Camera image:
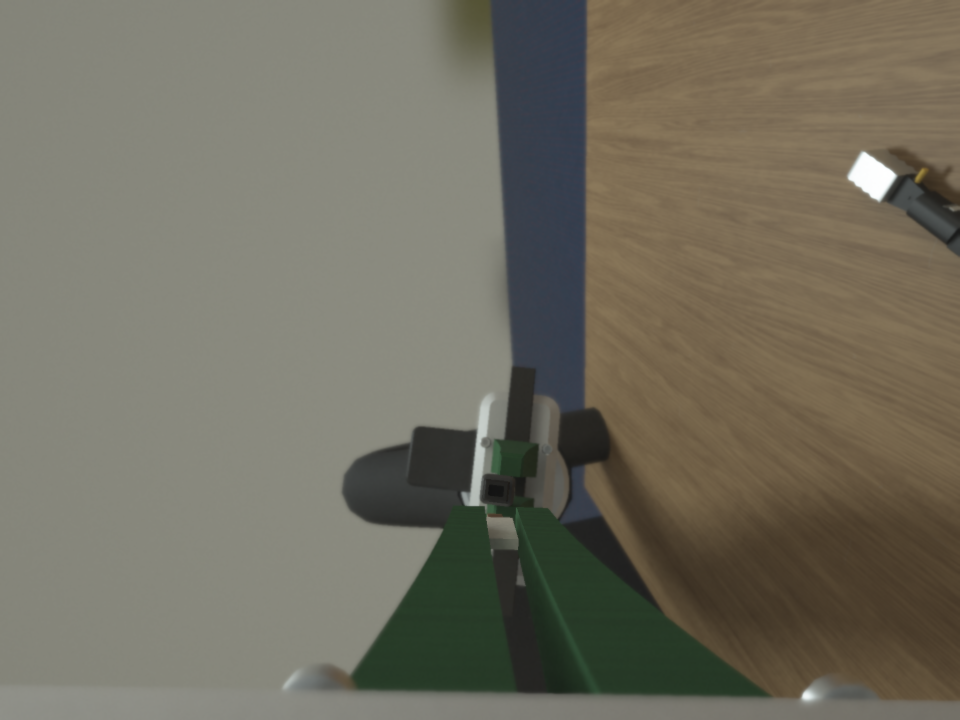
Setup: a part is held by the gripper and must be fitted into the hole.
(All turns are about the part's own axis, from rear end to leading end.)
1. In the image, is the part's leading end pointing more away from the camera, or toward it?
away
